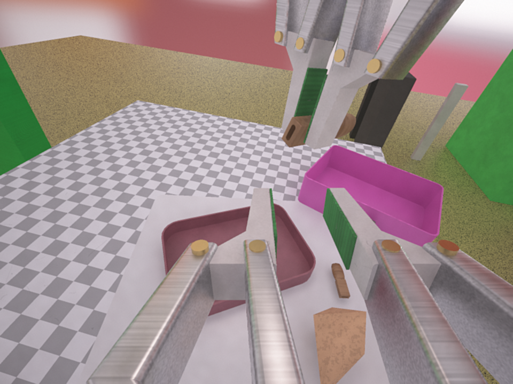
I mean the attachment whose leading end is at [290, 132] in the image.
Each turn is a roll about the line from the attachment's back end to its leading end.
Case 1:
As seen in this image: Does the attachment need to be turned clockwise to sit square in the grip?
No

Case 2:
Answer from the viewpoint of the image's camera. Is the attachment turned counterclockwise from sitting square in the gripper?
No
